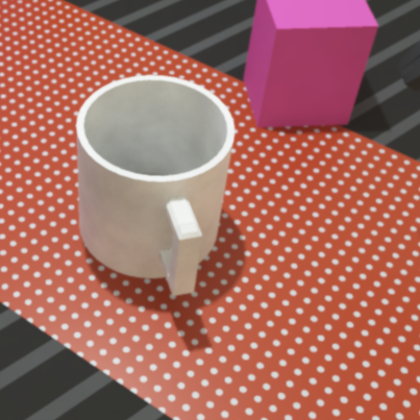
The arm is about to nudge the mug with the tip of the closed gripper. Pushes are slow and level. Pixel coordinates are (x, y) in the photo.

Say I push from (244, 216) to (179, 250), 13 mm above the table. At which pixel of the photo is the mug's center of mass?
(153, 192)

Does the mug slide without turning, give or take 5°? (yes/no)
no
